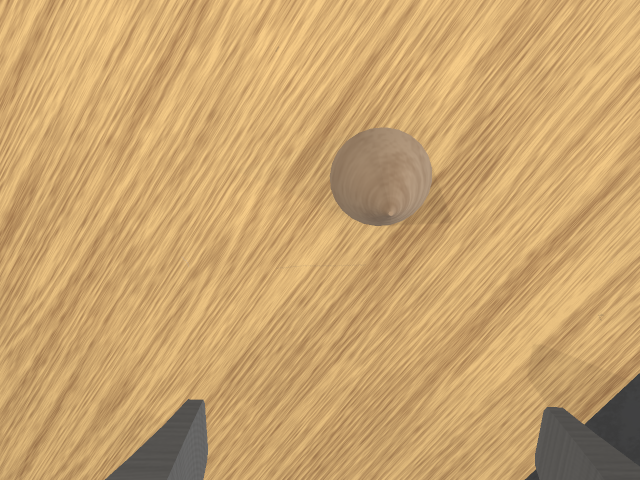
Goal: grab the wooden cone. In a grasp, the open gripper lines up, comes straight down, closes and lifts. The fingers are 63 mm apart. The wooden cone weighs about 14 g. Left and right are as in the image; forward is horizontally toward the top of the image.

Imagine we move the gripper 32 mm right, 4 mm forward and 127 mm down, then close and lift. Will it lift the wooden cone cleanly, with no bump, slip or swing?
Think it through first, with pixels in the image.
Open fingertips: [352, 196] and [516, 200]
Their height above the table: 31 mm
Way in: clear.
The fingers overlap it by 13 mm from their tips.
Width at the pads: 14 mm
Once gripped, the pads press on it about 25° from head-on.
Weight: about 14 g
Center of mass: [383, 186], 1 mm horizontally from the middle of where it's gripped
The pads can hold that.
Answer: Yes
